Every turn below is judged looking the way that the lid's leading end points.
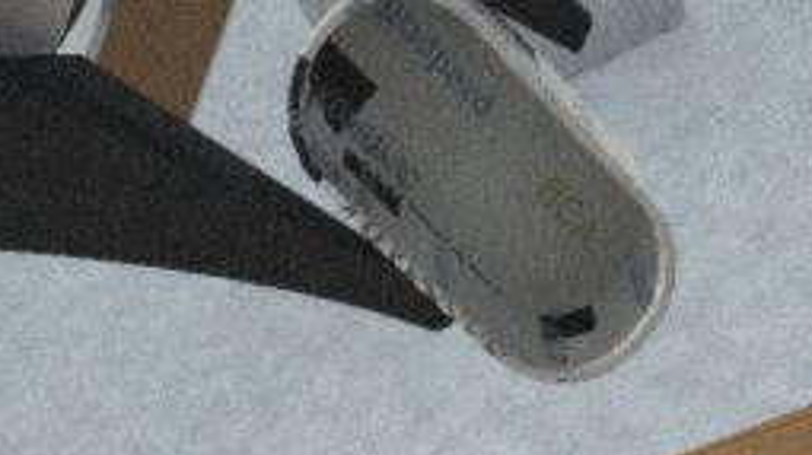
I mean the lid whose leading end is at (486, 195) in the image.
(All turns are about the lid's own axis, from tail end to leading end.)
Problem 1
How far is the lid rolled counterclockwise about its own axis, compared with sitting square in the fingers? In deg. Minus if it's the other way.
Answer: +19

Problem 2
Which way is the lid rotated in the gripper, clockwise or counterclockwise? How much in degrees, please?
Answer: counterclockwise, 19°
